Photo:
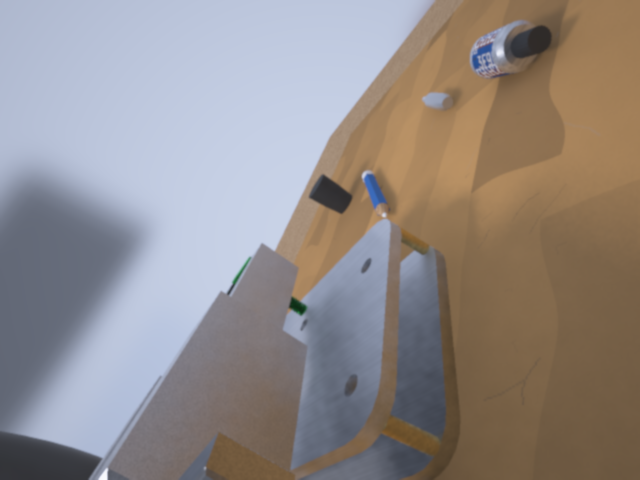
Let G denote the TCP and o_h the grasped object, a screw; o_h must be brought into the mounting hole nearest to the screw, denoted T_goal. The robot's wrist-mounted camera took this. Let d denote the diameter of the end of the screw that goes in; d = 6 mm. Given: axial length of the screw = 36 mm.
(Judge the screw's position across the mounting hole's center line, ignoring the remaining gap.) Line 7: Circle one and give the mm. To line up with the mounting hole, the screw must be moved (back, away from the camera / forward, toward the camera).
Forward, toward the camera, 5 mm
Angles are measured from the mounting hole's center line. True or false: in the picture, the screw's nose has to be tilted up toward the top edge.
True
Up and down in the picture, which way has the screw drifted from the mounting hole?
Up
